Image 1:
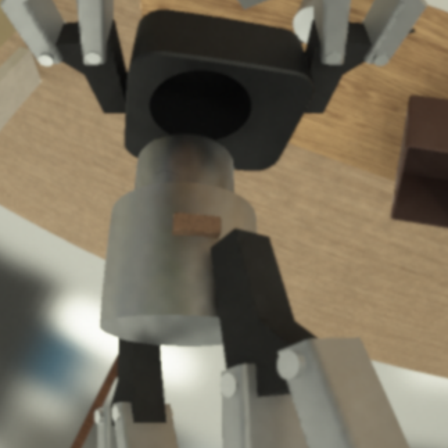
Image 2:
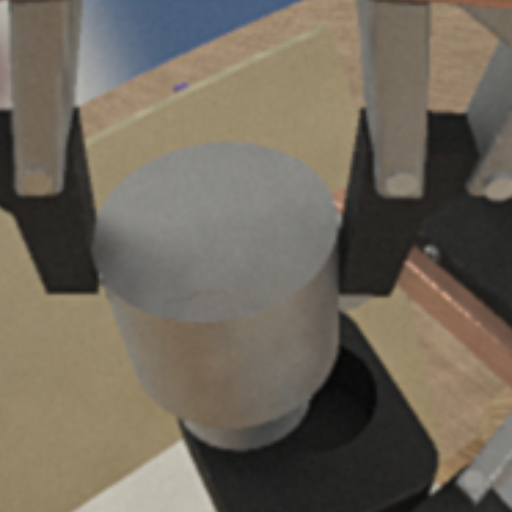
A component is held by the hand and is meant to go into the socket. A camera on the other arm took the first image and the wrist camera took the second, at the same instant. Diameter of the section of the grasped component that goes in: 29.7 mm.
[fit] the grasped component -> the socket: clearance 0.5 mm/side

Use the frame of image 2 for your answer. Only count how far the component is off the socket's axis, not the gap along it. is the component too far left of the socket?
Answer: yes
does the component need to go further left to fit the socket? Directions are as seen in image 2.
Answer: no
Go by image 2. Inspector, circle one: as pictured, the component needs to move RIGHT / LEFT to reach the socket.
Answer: Right
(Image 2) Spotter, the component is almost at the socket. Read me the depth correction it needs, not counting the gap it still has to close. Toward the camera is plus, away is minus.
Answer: -3.6 mm
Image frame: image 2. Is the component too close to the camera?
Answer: Yes.
